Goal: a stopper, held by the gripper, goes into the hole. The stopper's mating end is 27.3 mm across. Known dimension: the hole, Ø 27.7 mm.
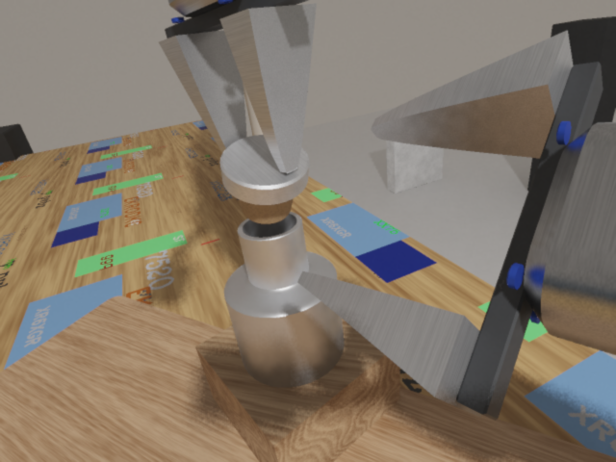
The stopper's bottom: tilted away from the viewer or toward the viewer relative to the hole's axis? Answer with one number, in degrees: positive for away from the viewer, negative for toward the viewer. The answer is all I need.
22

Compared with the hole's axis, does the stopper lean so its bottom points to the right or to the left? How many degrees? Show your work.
Bottom at (266,206)
20 mm back along its center line: (265,173)
If it were straight, that would be at (259,166)
The difference has a component of 5.1 px to the right
At about 2.21 px/mm, that's 5.1 / 2.21 = 2.3 mm
Its rear end leans asin(2.3 / 20) = 7° that way, so its bottom points to the left
So: left, 7 degrees
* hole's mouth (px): (269,224)
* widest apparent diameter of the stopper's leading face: 50 px
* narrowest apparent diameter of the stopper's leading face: 34 px
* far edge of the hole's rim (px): (267,213)
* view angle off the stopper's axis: 47 degrees
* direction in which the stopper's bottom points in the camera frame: [-0.06, 0.68, 0.73]
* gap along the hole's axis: 10.3 mm
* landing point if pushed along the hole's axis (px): (270,225)
